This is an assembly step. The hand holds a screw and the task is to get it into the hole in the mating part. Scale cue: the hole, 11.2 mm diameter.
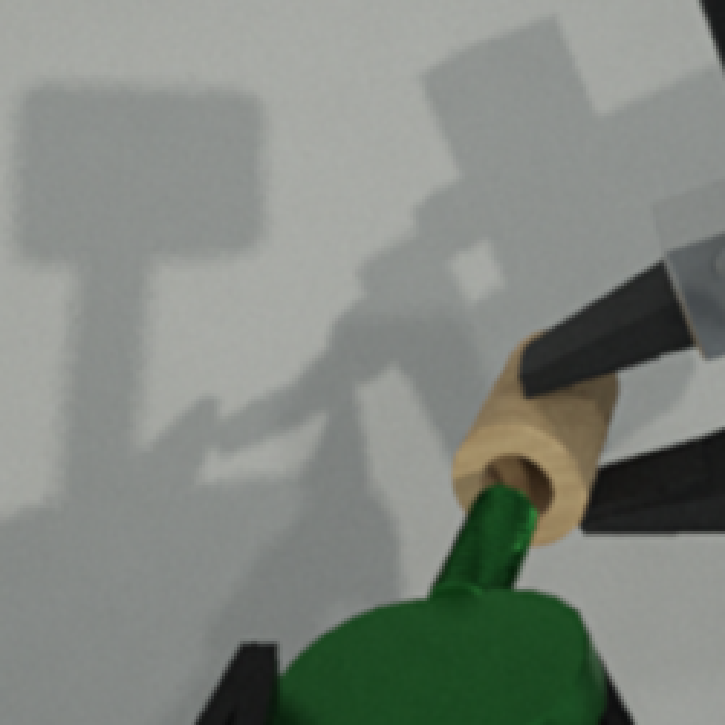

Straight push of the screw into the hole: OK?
Yes. It's lined up and straight, so push it straight in.

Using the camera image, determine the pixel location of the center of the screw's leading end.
(505, 513)

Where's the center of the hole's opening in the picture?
(516, 488)

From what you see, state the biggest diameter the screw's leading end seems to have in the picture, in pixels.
69 px

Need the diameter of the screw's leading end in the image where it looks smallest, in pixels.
55 px

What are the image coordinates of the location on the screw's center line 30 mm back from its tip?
(444, 657)

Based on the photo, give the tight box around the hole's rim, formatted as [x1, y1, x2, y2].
[480, 454, 553, 521]

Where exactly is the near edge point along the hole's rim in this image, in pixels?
(529, 458)

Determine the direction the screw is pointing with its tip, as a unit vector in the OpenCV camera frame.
[0.31, -0.27, 0.91]

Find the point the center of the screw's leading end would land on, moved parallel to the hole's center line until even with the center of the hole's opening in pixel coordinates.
(516, 487)

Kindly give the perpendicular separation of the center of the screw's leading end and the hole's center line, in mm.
0.1 mm
